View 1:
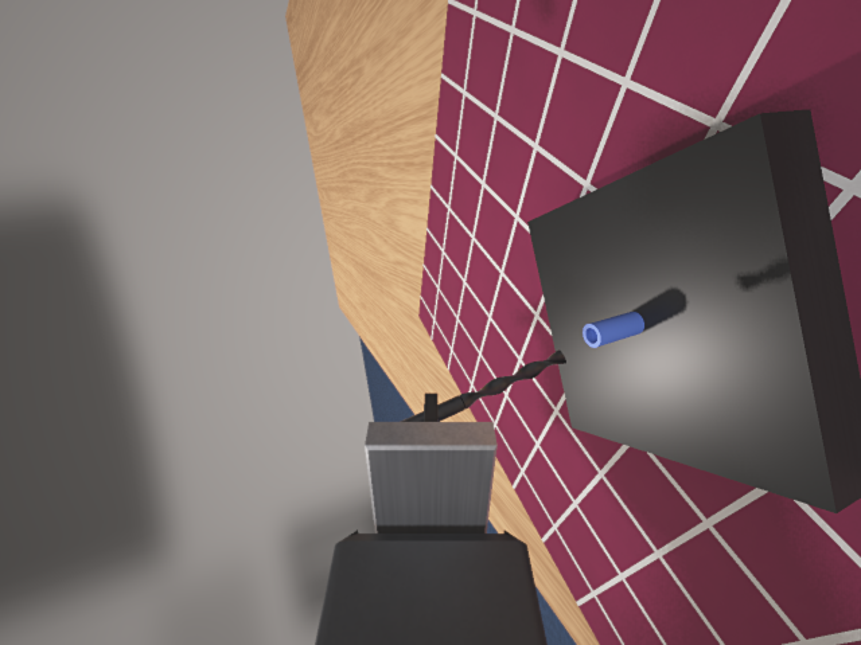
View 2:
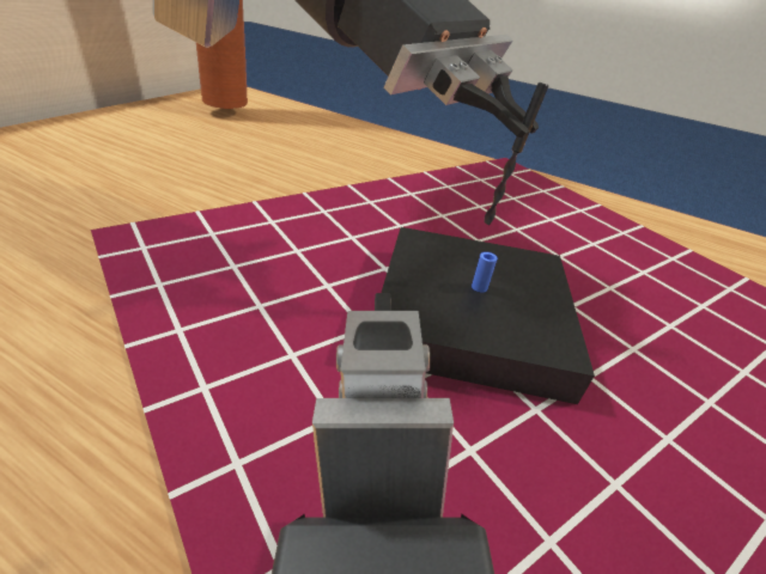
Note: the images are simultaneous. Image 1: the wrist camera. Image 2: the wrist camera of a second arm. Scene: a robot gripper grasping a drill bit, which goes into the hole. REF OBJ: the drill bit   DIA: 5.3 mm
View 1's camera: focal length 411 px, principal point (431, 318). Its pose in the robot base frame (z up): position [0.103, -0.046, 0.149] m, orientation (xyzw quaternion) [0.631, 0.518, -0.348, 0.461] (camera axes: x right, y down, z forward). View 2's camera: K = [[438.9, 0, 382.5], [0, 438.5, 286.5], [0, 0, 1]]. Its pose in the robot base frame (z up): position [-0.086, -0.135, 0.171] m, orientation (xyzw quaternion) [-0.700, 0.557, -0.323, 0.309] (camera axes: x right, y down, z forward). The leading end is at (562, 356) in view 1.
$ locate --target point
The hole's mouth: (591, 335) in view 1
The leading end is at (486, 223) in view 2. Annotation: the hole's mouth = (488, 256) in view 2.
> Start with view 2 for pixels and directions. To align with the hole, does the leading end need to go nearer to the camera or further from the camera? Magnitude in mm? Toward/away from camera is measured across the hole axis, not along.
Nearer, 1.9 mm
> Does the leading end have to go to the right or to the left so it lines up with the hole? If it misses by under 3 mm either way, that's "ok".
Right
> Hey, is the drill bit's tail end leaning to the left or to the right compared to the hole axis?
Right
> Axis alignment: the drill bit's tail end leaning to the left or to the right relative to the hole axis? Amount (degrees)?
Right, 6 degrees
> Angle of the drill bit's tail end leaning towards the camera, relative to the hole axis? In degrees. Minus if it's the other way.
-10
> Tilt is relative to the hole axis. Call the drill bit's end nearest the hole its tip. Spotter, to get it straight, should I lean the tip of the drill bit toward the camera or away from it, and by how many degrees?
Away from the camera, 10°
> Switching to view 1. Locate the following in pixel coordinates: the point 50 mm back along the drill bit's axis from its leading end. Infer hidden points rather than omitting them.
(432, 415)
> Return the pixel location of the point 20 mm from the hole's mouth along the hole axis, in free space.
(548, 348)
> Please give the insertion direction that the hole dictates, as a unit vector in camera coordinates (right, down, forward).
[0.92, -0.22, 0.33]
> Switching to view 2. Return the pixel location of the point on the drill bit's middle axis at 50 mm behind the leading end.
(525, 129)
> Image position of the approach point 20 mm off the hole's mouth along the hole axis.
(498, 225)
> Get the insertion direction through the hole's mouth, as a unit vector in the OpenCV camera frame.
[-0.11, 0.79, 0.60]
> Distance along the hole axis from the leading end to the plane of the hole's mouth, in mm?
18.7 mm
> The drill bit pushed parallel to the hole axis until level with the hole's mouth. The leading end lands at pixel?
(478, 252)
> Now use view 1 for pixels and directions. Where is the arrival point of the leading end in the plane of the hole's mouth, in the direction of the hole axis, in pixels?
(604, 343)
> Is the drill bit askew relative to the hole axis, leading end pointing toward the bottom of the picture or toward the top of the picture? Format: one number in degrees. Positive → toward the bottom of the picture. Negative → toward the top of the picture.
-7
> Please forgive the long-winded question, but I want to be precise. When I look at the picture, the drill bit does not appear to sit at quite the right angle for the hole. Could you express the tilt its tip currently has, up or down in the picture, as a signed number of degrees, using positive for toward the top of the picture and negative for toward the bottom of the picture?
+7°
